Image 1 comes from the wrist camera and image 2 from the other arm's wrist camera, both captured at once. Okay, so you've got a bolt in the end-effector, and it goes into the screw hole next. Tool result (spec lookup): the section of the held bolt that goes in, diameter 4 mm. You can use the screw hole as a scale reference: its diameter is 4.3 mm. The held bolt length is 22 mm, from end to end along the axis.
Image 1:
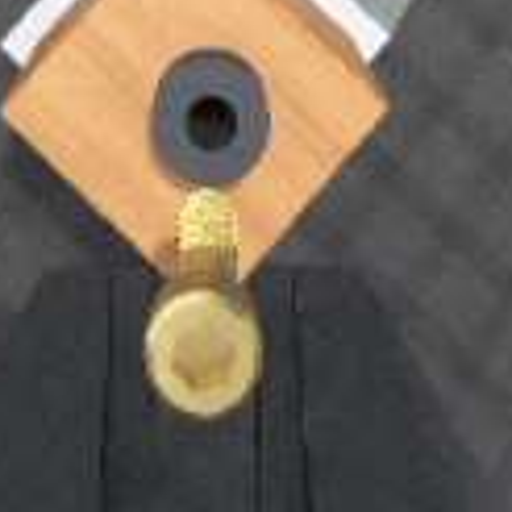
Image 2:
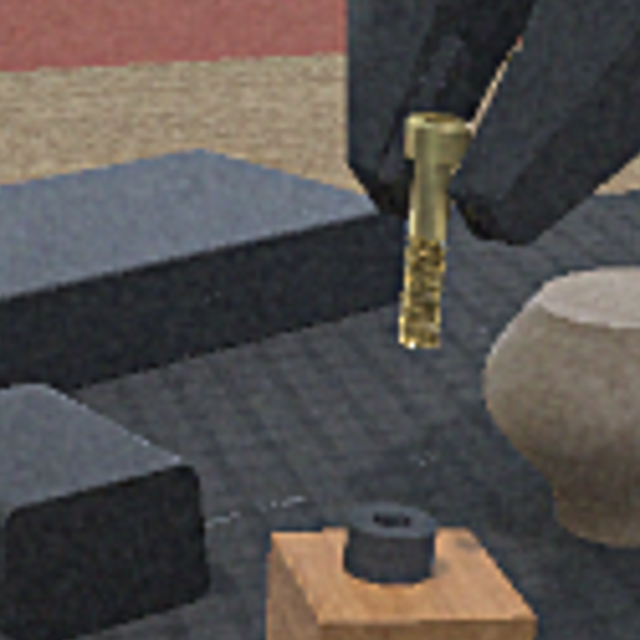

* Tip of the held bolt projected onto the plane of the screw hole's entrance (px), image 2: (402, 518)
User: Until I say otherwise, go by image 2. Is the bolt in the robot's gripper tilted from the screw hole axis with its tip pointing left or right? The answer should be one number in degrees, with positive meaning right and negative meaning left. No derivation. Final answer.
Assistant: -1
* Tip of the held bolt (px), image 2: (417, 342)
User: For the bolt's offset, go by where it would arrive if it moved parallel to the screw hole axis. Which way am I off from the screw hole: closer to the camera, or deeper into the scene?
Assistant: Deeper into the scene.
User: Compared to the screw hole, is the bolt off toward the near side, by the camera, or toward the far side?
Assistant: Toward the far side, 1.0 mm.
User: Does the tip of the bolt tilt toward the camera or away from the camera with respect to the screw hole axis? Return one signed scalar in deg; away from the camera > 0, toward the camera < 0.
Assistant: 0
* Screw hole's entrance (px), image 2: (392, 520)
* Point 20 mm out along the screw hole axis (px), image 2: (407, 336)
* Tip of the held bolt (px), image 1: (206, 219)
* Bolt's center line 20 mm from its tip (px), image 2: (436, 145)
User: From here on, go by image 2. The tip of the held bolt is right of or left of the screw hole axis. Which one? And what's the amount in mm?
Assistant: Right, 1.1 mm
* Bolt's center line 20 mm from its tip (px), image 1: (203, 338)
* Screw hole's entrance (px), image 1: (210, 123)
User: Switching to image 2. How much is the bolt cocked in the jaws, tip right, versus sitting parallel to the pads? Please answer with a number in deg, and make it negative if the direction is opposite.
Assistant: -1
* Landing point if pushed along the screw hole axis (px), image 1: (205, 142)
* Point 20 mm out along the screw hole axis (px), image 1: (213, 200)
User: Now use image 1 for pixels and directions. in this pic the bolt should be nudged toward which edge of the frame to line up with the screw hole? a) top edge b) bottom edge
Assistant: a
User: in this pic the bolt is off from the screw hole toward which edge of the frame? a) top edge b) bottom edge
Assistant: b
